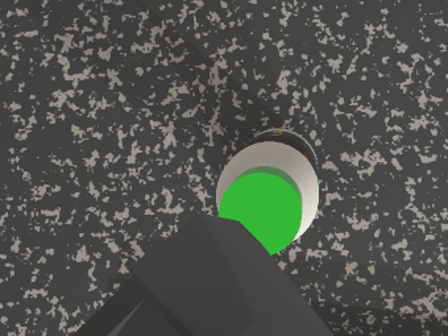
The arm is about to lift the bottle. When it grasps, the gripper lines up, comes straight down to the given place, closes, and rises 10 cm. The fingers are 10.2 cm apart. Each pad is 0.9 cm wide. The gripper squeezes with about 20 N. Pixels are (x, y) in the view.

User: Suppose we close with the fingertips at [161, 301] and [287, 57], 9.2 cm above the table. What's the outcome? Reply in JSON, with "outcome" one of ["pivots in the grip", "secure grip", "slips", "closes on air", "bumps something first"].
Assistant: {"outcome": "slips"}
